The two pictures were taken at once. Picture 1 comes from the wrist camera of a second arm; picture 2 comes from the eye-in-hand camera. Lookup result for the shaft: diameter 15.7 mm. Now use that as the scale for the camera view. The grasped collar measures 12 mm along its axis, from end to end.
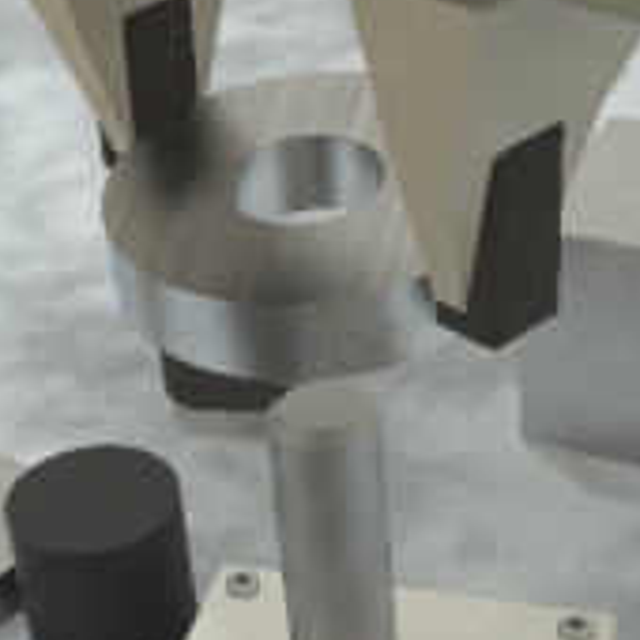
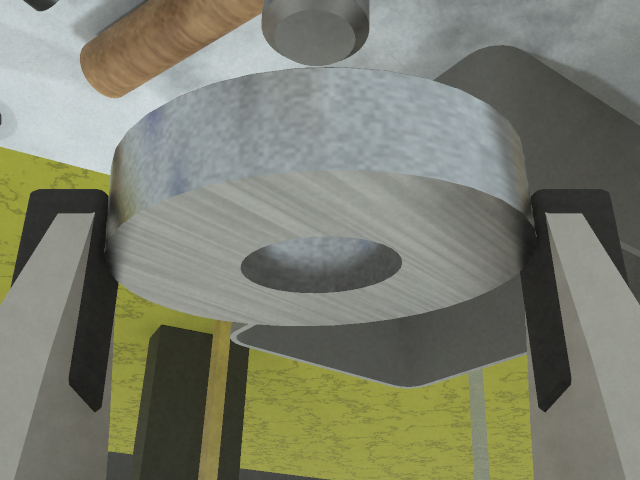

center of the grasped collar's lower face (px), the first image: (314, 252)
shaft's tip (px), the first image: (321, 404)
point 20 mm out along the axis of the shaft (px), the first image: (310, 277)
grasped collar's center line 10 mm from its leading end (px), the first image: (306, 188)
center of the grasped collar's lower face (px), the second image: (318, 183)
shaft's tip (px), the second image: (314, 39)
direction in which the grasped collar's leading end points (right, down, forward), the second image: [-0.03, -0.92, 0.38]
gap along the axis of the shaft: 24.2 mm
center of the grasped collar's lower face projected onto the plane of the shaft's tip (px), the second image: (324, 39)
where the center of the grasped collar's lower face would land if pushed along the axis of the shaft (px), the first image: (328, 408)

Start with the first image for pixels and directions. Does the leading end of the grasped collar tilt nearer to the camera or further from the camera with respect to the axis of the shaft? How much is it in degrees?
further, 7°

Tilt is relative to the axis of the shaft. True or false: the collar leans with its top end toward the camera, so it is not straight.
True

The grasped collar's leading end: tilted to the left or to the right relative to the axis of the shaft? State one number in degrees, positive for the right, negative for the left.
1

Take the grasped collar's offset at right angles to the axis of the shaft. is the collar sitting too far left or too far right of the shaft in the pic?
too far right

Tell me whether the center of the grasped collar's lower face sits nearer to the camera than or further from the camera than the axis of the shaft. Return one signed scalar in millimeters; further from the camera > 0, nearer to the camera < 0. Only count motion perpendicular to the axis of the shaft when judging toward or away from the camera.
-1.1

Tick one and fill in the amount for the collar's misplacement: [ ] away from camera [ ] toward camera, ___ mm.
Toward camera, 1.1 mm

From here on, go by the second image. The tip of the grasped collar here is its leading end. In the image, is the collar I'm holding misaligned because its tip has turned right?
No

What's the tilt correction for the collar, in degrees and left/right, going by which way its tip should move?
4° right
